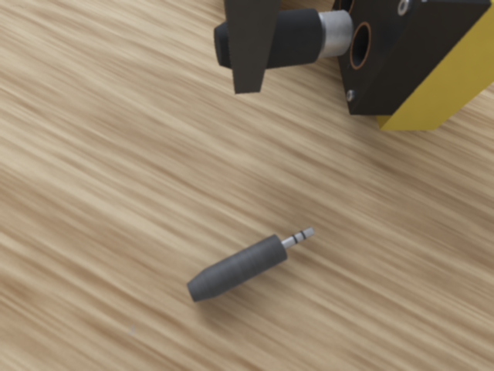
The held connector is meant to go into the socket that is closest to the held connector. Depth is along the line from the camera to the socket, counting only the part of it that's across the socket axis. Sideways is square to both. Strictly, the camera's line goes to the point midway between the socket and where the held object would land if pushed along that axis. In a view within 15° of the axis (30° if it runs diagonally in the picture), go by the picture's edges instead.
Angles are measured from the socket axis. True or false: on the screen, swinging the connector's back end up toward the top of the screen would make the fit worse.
False

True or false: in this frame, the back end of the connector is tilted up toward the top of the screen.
False

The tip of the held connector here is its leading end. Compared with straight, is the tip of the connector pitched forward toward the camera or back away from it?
The tip is pitched back away from the camera.

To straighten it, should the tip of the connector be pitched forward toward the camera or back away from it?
The tip should be pitched forward toward the camera.

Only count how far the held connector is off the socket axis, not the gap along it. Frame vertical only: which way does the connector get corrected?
Toward the bottom

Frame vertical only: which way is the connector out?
Toward the top

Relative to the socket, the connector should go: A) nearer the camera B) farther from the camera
B

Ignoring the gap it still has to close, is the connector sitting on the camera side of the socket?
Yes

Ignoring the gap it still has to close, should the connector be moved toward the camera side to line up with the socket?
No
